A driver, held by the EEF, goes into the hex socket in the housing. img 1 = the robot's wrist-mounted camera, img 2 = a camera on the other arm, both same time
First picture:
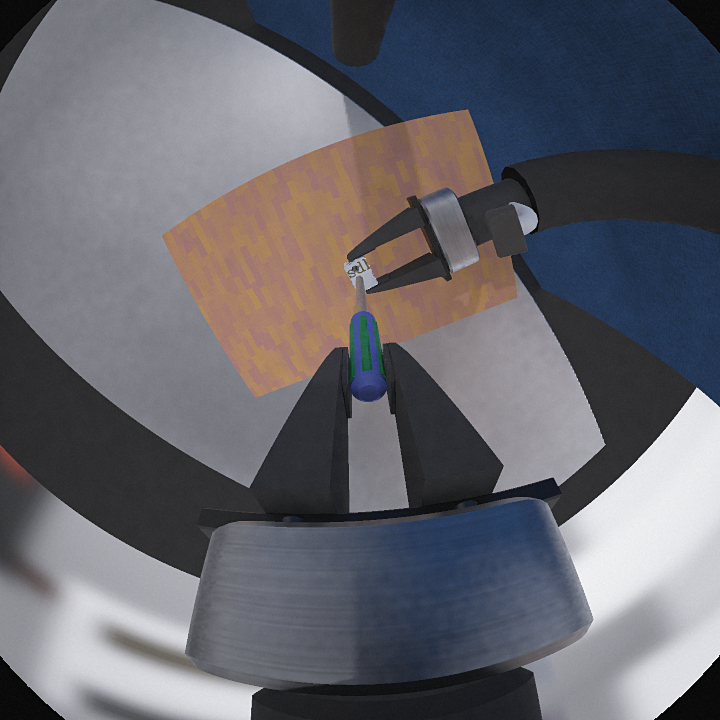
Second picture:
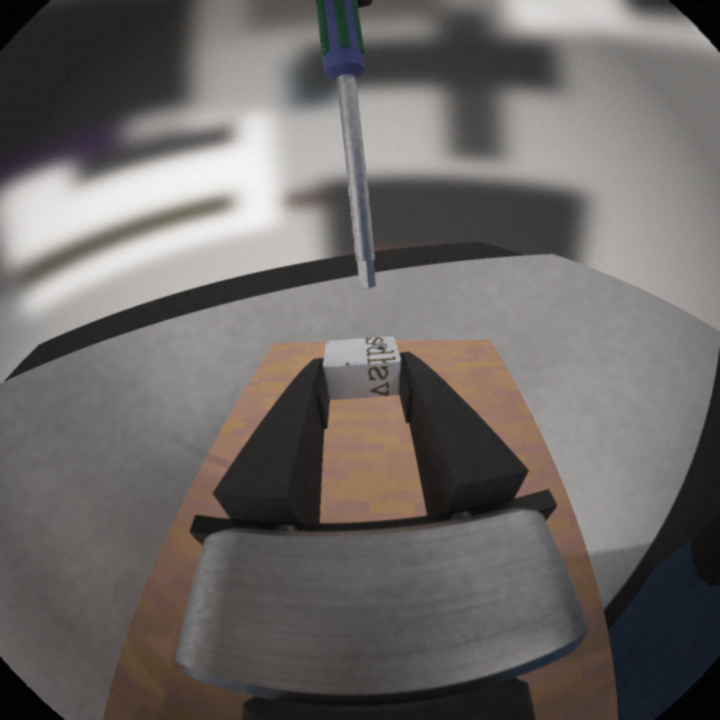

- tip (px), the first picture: (359, 279)
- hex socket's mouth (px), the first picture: (355, 268)
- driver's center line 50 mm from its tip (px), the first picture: (361, 301)
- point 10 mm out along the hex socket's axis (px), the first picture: (355, 271)
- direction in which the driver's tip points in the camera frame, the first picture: [-0.03, -0.53, 0.85]
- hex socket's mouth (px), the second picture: (380, 346)
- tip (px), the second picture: (367, 286)
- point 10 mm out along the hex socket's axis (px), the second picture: (379, 323)
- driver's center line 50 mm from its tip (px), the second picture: (353, 148)
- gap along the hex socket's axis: 24.8 mm
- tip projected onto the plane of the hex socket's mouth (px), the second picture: (371, 347)
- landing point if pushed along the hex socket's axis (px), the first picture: (357, 272)
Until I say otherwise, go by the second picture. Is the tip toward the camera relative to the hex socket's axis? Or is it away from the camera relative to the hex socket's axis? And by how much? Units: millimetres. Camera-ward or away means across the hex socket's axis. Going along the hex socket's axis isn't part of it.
toward, 0.7 mm
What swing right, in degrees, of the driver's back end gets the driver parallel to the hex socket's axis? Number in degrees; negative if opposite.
2
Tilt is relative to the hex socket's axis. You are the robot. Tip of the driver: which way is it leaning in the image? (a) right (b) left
a
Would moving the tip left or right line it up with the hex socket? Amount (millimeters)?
right, 3.6 mm
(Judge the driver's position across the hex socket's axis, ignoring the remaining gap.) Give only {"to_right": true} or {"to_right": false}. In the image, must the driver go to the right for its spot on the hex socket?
{"to_right": true}
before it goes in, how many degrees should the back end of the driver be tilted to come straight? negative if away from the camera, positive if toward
+3°
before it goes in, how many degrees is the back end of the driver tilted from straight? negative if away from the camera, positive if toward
-3°
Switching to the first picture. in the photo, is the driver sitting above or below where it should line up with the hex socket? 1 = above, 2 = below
2
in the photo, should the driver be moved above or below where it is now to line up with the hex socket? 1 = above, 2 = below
1
